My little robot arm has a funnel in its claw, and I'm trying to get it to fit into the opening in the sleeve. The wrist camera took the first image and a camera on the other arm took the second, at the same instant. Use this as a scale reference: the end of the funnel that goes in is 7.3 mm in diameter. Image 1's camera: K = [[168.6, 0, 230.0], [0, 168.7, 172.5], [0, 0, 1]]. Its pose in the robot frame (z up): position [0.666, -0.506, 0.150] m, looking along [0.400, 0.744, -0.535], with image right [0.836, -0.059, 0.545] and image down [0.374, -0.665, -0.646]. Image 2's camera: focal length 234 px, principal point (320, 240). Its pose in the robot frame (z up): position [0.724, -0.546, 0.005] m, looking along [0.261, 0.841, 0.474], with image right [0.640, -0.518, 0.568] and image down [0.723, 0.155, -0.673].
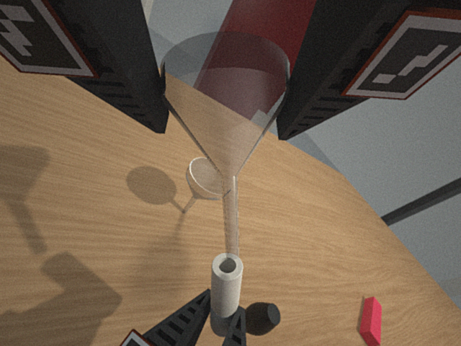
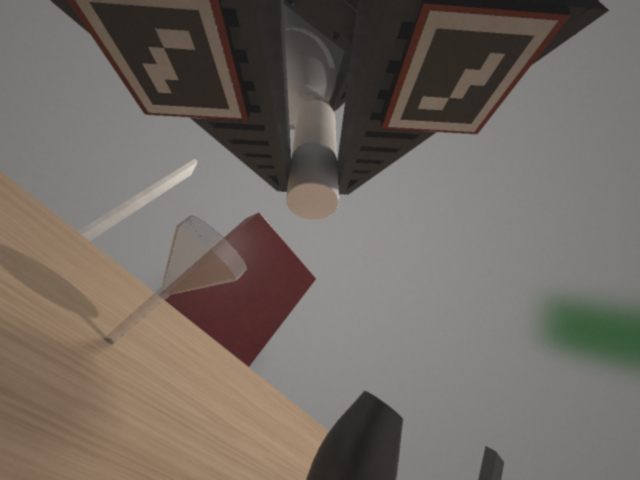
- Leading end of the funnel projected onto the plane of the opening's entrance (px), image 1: (231, 269)
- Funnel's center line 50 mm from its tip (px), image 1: (228, 143)
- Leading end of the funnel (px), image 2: (323, 106)
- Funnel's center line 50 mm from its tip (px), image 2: (300, 88)
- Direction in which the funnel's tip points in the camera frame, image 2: [0.24, 0.63, -0.74]
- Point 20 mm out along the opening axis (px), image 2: (316, 95)
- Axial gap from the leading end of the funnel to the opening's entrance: 8.0 mm
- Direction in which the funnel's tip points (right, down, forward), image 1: [0.04, 1.00, 0.02]

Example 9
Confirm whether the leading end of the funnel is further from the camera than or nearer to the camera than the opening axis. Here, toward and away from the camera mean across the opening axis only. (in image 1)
Nearer

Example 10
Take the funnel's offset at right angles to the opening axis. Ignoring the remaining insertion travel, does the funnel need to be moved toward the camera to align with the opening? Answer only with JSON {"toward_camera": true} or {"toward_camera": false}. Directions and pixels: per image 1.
{"toward_camera": false}
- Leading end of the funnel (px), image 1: (232, 256)

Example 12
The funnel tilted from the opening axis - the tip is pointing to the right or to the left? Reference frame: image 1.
Right
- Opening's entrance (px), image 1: (227, 264)

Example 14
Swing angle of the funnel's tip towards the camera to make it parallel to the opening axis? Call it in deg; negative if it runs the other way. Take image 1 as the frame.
-20

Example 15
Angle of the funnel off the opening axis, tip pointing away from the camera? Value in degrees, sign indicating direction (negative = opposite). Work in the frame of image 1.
-20
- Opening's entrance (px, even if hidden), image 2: (315, 119)
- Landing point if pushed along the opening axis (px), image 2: (322, 117)

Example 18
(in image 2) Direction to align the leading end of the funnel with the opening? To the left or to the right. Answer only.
Left
